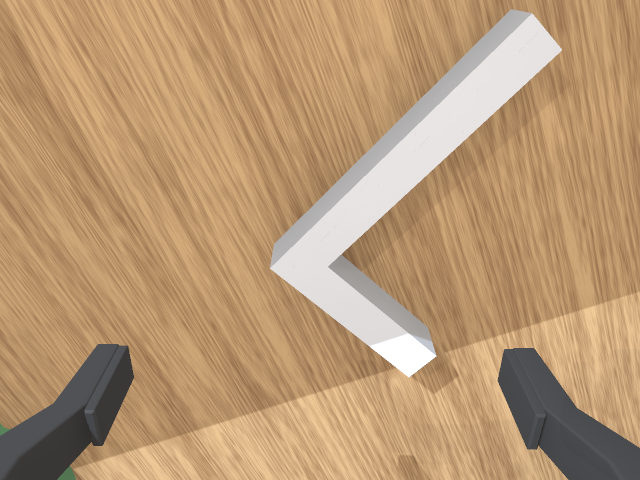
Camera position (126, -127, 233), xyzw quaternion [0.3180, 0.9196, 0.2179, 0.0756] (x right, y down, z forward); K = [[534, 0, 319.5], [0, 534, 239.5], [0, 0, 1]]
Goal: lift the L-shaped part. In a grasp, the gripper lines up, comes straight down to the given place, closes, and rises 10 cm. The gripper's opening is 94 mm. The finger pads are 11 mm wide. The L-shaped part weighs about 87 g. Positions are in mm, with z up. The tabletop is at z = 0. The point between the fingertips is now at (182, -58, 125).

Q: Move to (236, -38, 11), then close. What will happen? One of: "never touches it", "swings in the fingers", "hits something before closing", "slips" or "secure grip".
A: hits something before closing

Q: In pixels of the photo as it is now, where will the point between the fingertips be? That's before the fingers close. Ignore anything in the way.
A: (256, 289)

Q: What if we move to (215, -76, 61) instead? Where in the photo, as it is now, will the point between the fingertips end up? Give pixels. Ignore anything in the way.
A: (215, 262)

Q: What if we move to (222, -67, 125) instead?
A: (177, 414)

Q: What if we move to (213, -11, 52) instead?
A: (327, 355)

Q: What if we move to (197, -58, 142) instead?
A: (264, 442)

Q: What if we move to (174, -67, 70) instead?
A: (320, 228)

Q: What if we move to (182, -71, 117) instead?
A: (286, 312)

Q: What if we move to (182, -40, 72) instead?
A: (347, 295)

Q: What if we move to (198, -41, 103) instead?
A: (311, 375)
